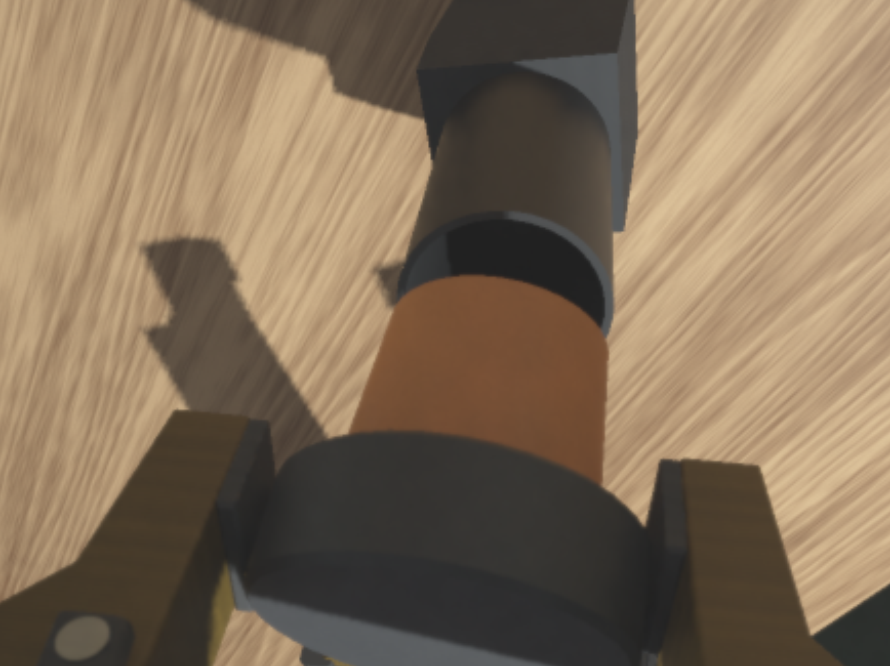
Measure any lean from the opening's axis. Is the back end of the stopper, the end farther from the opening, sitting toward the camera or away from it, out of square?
Away from it

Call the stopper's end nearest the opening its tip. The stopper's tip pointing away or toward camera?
toward

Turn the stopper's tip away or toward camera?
away

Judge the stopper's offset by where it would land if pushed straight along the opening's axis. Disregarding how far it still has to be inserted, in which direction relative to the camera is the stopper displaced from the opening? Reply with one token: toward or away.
toward

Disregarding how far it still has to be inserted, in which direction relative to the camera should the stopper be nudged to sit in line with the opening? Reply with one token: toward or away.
away

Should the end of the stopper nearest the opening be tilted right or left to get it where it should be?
left
